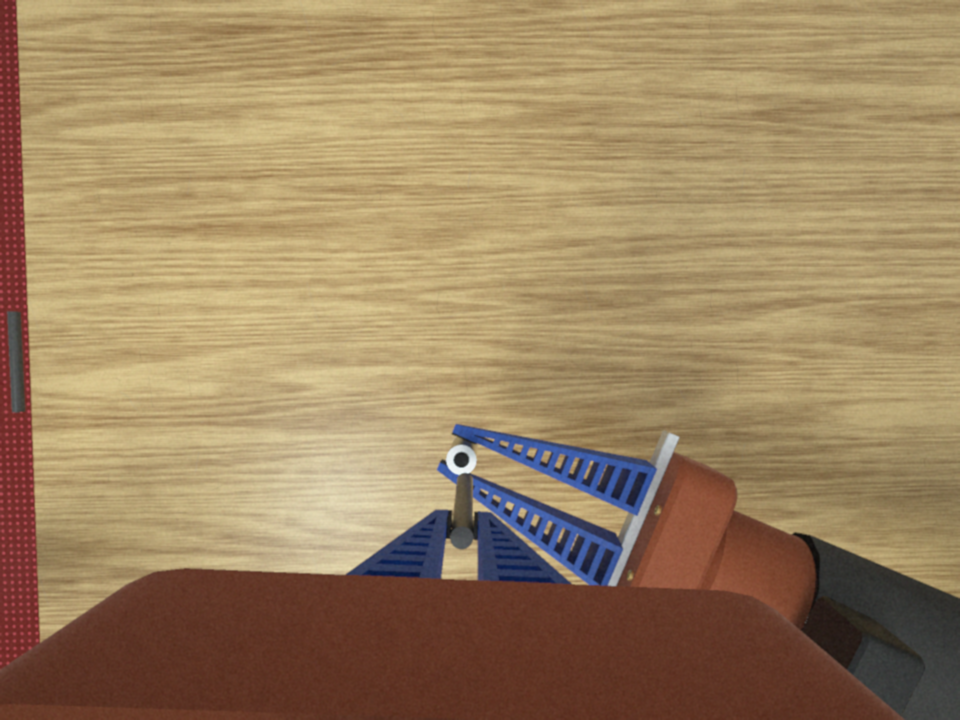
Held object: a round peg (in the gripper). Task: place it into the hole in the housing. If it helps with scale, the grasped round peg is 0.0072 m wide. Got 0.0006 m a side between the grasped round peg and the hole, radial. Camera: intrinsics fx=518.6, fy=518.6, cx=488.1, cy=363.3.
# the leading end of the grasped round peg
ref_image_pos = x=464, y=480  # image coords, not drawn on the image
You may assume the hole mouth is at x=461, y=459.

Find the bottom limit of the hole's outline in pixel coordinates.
x=461, y=468
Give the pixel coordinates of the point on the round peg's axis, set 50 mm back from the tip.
x=462, y=516
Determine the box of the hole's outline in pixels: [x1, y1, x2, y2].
[453, 451, 469, 468]
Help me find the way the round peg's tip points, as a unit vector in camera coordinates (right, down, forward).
[-0.03, -0.03, 1.00]
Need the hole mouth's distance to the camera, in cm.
26.8 cm
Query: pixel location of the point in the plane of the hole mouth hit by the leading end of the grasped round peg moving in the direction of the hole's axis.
x=467, y=465
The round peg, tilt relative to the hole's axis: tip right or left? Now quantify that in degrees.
Left, 2 degrees
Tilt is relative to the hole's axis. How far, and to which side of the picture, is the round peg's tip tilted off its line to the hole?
2° to the left
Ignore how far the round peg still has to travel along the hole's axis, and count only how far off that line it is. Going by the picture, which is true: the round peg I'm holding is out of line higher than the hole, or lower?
lower
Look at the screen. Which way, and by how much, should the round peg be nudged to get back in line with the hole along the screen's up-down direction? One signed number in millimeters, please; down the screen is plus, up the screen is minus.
-3.0 mm
